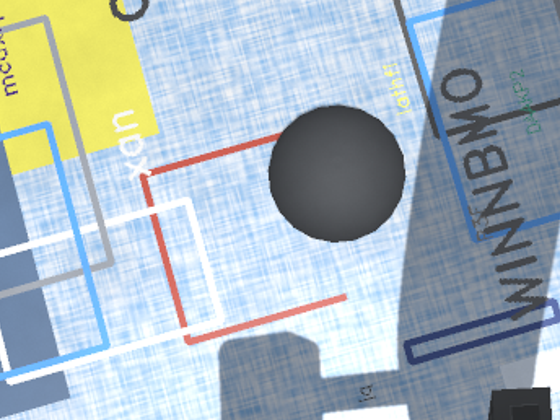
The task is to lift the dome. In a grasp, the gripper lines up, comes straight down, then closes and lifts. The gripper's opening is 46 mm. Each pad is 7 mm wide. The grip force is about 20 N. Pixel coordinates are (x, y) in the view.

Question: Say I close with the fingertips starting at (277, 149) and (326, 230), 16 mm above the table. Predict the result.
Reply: A finger hits the dome on the way in.
